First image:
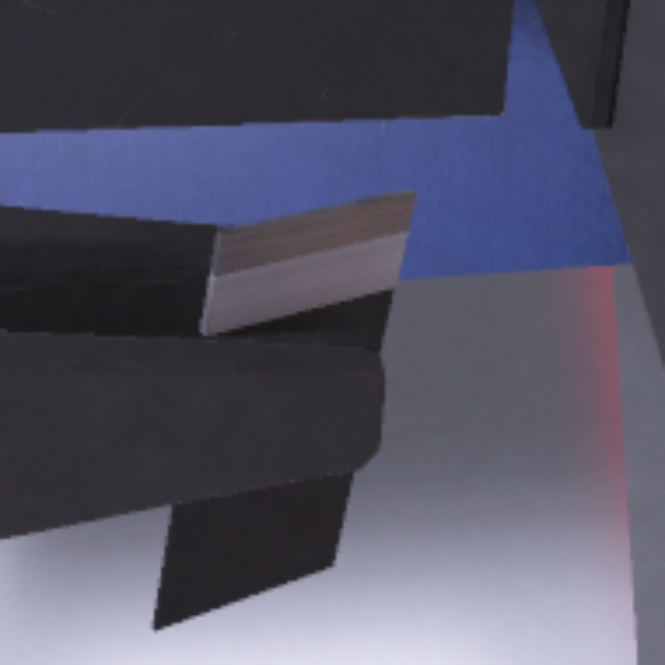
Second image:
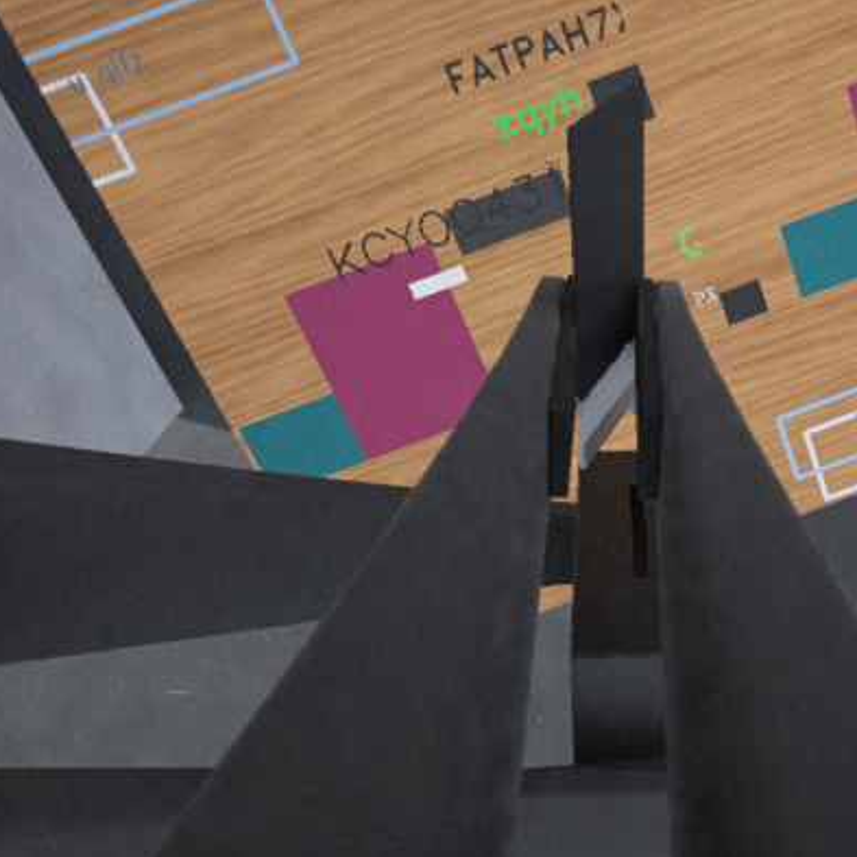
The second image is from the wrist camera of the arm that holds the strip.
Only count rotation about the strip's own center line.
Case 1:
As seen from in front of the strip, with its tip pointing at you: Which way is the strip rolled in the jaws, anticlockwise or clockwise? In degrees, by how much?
anticlockwise, 23°
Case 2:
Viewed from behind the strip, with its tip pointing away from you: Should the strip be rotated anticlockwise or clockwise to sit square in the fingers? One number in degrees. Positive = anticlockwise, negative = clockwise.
23
